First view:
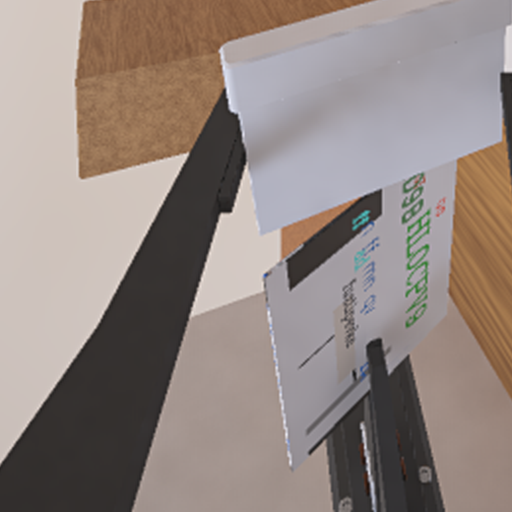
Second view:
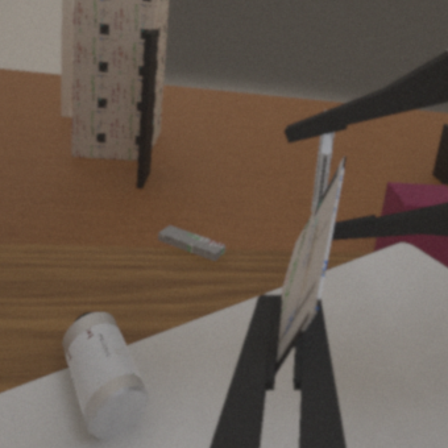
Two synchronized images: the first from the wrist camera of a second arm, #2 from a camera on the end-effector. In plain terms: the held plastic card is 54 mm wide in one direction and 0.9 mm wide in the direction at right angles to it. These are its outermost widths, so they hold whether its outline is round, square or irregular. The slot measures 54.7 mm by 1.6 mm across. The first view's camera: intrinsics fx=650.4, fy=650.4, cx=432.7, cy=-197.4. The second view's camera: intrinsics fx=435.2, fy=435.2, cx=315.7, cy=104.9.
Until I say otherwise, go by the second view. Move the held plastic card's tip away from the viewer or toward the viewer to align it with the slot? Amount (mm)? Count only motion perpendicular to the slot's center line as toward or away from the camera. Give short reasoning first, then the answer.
The second view: tip at (319, 201), slot at (319, 206)
The first view: tip at (371, 190), slot at (386, 178)
Let g be the gap along the axis, d the offset away from the second view's camera, and s the offset to the right in the second view
s ≈ 0.2 mm
In the second view it looks -2.1 mm out along the axis: 0.57 g + 0.82 d = -2.1
In the first view it looks 1.9 mm out along the axis: 0.62 g - 0.21 d + 0.75 s = 1.9
Solving: g = 1.6 mm, d = -3.7 mm
Final answer: 3.7 mm away

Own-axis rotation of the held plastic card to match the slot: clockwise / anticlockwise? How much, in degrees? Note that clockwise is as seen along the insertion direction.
19° anticlockwise

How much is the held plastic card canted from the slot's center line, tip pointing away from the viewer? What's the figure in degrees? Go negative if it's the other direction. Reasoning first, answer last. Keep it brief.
Tip at (319, 201)
50 mm back along its center line: (300, 279)
If it were straight, that would be at (311, 282)
The difference has a component of 1.4 px toward the viewer
At about 2.17 px/mm, that's 1.4 / 2.17 = 0.6 mm
Its tail end leans asin(0.6 / 50) = 1° that way, so its tip points away from the viewer
Final answer: 1

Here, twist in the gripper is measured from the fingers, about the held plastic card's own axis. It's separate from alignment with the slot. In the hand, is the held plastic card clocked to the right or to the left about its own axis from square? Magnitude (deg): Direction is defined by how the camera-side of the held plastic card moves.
26° right

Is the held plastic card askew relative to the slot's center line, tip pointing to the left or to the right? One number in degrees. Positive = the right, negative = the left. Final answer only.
5

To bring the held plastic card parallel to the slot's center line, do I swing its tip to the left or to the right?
Left

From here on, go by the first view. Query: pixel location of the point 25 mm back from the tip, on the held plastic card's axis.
(373, 256)

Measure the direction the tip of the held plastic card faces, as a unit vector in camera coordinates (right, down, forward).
[0.03, -0.90, -0.43]

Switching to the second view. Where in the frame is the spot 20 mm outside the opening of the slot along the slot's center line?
(316, 233)

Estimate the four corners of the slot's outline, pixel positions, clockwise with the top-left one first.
(323, 156), (327, 156), (315, 251), (311, 251)

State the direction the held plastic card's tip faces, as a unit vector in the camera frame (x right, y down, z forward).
[0.15, -0.35, 0.93]

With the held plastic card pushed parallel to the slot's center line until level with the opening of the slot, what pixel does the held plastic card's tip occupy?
(320, 199)

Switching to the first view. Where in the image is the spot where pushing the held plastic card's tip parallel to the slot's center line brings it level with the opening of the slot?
(371, 185)

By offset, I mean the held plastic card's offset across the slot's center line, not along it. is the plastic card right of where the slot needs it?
no
